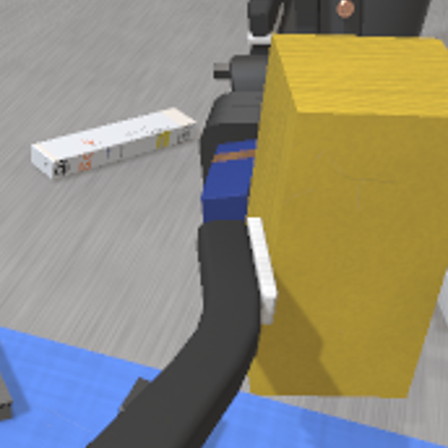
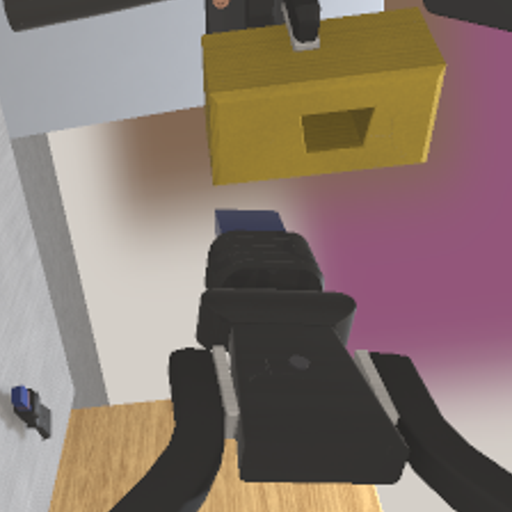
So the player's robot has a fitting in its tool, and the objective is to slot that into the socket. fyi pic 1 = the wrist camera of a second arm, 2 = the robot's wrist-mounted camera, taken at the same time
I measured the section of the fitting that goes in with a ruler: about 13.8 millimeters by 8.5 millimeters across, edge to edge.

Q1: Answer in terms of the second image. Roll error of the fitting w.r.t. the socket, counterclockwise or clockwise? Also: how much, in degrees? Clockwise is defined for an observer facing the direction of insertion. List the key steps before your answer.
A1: Across its tip, its midline runs from (213, 226) to (271, 227)
Matched to the socket, that would run from (213, 230) to (272, 223)
So it's rolled about 10° clockwise
So: Clockwise, 10 deg
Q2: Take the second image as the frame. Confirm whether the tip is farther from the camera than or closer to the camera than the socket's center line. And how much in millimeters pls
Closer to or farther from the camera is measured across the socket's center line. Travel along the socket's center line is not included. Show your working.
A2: The second image: tip at (242, 226), socket at (335, 131)
The first image: tip at (225, 224), socket at (329, 160)
Let g be the gap along the axis, d the offset away from the second image's camera, and s the offset to the right in the second image
s ≈ -23.4 mm
In the second image it looks 12.2 mm out along the axis: 0.61 g + 0.79 d + 0.08 s = 12.2
In the first image it looks -21.0 mm across the axis (right is positive): -0.79 d + 0.61 s = -21.0
Solving: g = 12.0 mm, d = 8.5 mm
So: Farther, 8.5 mm
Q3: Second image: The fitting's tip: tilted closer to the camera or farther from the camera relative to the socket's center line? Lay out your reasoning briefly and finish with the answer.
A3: Tip at (242, 226)
50 mm back along its center line: (286, 356)
If it were straight, that would be at (271, 409)
The difference has a component of 41.6 px closer to the camera
At about 3.45 px/mm, that's 41.6 / 3.45 = 12.1 mm
Its tail end leans asin(12.1 / 50) = 14° that way, so its tip points farther from the camera
So: Farther
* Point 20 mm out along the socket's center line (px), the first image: (308, 101)
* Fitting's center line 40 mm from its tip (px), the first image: (257, 115)
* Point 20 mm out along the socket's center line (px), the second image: (353, 191)
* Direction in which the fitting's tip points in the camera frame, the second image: [-0.01, -0.59, 0.80]
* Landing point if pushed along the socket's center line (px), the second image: (237, 191)
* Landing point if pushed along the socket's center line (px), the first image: (232, 266)
